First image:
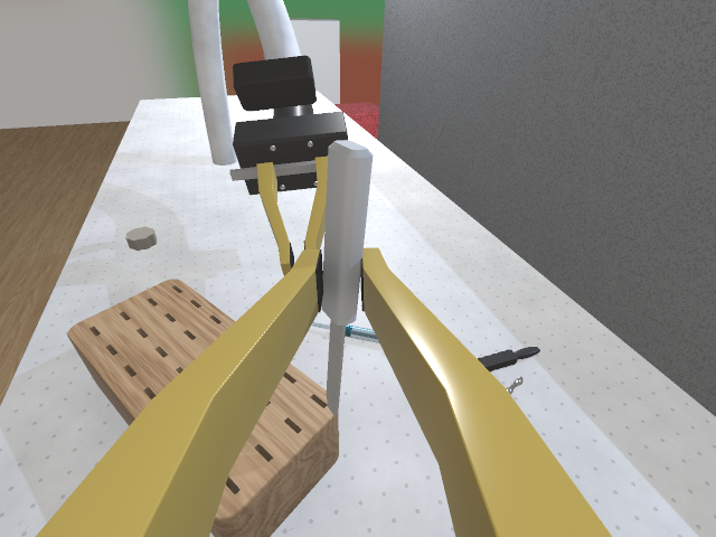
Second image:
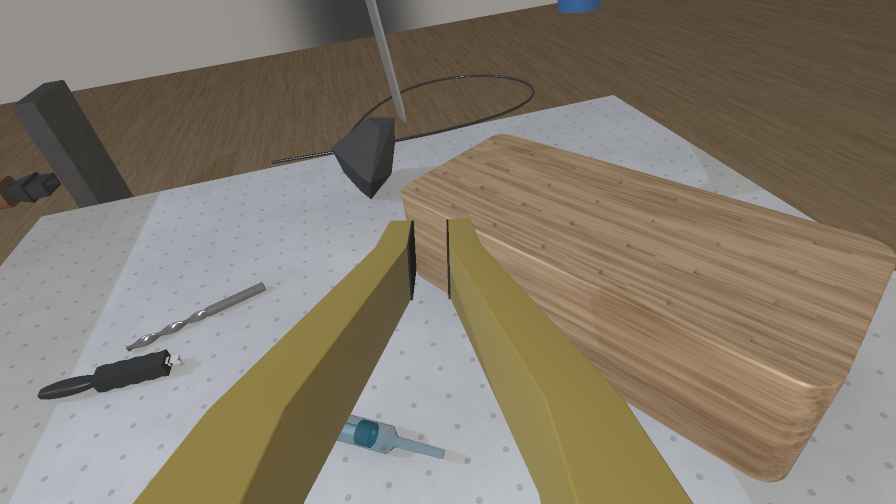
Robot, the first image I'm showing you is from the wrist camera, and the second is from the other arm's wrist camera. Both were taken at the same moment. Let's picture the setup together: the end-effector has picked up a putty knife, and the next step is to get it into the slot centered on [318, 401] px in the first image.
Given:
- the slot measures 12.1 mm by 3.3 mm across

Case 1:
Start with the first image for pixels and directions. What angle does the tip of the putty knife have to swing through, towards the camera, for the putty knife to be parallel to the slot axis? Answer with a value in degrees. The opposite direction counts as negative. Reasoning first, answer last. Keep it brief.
Tip at [331, 411]
50 mm back along its center line: [337, 336]
If it were straight, that would be at [329, 343]
The difference has a component of 6.7 px farther from the camera
At about 1.69 px/mm, that's 6.7 / 1.69 = 4.0 mm
Its top leans asin(4.0 / 50) = 5° that way, so its tip points closer to the camera
Final answer: -5
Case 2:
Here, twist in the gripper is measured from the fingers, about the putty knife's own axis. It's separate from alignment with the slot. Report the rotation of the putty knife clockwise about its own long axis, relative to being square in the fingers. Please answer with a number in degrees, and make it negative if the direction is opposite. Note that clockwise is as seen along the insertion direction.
-32
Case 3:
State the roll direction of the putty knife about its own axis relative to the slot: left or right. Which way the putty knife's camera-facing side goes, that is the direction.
left
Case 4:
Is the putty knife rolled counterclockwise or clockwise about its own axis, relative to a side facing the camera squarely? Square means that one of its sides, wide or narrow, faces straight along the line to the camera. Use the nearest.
counterclockwise
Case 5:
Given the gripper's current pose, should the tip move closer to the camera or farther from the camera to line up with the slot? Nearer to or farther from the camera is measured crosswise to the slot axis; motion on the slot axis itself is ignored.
farther
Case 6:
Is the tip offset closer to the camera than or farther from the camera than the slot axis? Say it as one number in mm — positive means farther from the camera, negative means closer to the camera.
-27.0
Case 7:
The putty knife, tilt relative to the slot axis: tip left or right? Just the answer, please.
left
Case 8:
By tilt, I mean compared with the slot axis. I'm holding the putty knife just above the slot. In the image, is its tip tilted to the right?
No
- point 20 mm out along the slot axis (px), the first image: [317, 380]
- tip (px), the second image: [402, 119]
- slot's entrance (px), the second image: [422, 192]
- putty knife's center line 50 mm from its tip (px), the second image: [375, 20]
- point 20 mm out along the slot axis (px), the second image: [416, 157]
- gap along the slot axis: 29.4 mm
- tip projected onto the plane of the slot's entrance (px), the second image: [411, 168]
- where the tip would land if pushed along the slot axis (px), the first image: [332, 442]
